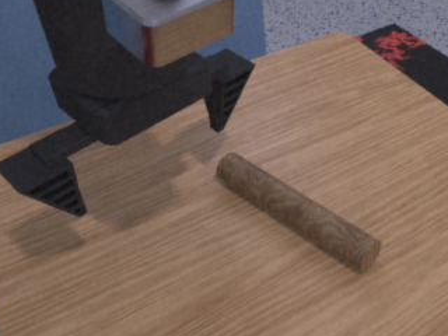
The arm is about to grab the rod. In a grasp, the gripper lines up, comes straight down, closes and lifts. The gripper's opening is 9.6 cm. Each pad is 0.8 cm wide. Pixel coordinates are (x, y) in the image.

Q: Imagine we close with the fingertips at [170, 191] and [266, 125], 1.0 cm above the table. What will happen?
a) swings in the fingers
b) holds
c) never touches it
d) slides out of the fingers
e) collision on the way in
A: c
